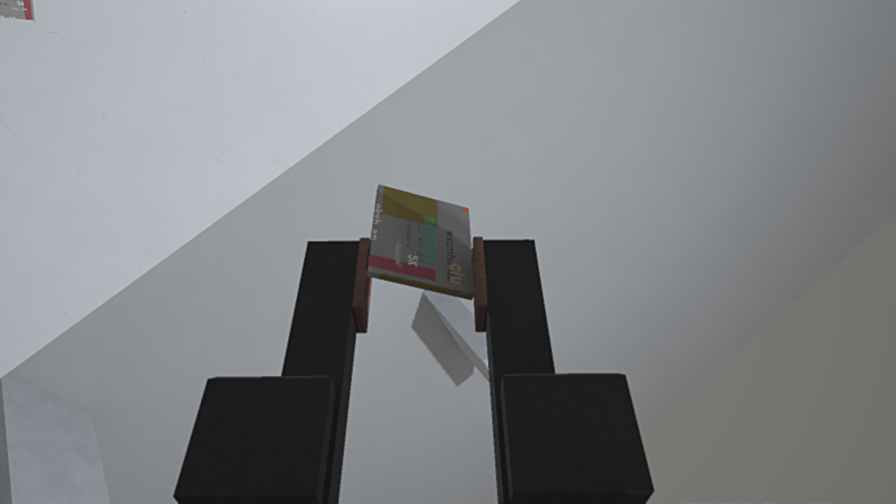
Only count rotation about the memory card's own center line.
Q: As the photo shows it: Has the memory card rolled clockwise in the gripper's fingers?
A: Yes

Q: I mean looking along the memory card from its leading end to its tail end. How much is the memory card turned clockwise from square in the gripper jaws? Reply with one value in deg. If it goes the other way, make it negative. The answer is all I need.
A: -19

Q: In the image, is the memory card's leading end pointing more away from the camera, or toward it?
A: Away

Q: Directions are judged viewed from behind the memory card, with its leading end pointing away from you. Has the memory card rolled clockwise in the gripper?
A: Yes
